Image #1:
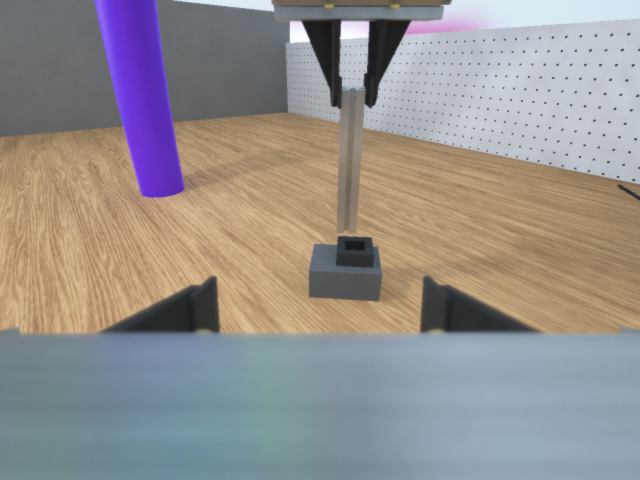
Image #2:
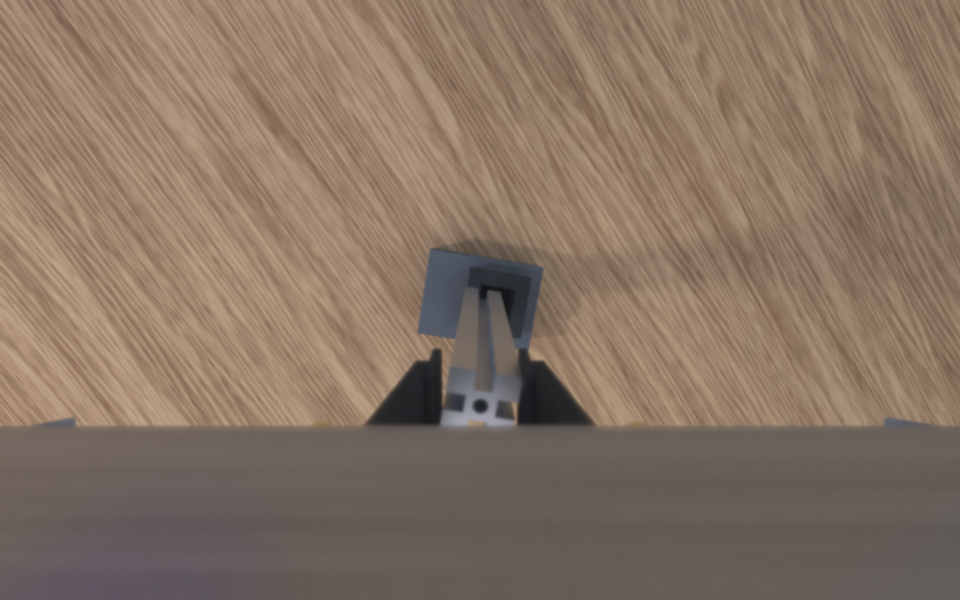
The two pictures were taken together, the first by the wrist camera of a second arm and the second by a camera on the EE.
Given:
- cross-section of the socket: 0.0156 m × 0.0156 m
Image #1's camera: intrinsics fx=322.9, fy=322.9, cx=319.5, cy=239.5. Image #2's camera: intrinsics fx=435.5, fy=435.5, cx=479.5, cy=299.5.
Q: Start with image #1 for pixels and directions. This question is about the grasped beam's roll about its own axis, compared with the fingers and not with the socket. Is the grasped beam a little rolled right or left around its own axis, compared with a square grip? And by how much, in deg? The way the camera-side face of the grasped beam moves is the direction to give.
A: Left, 9 degrees

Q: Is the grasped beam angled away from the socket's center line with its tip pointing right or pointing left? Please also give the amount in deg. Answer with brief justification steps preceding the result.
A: Tip at (346, 228)
50 mm back along its center line: (349, 166)
If it were straight, that would be at (349, 165)
The difference has a component of 0.5 px left
At about 1.42 px/mm, that's 0.5 / 1.42 = 0.4 mm
Its rear end leans asin(0.4 / 50) = 0° that way
Answer: 0 degrees

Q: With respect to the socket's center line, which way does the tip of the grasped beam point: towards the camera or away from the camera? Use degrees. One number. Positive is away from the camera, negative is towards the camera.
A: 3

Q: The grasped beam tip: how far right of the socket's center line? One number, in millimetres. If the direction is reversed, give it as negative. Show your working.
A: Tip at (346, 228), socket at (355, 244)
Gap along the axis ≈ 14.3 mm
Pushed straight in, it lands at (345, 244)
Its miss has a component of 9.5 px left
Scale that way ≈ 1.24 px/mm
Offset = 9.5 / 1.24 = 7.7 mm
Answer: -7.7

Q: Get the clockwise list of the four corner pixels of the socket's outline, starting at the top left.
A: (345, 239), (364, 240), (365, 250), (345, 249)

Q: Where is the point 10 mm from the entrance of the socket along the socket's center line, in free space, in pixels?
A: (355, 233)

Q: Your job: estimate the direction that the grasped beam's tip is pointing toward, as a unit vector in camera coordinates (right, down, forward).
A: [0.00, 0.85, 0.53]

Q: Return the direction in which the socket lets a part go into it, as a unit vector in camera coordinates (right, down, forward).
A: [-0.01, 0.88, 0.48]

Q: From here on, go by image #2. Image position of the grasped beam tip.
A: (480, 306)

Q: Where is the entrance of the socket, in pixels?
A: (495, 304)

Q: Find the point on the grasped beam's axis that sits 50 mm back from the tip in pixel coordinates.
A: (480, 338)

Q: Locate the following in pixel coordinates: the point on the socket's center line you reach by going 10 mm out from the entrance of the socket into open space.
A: (497, 307)

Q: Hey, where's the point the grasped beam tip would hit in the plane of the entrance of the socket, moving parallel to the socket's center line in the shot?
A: (479, 301)

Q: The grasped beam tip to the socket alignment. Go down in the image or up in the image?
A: Down

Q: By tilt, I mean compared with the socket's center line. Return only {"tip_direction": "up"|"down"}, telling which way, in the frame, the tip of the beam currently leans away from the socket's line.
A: {"tip_direction": "up"}

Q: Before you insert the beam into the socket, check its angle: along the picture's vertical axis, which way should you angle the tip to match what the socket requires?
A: Down
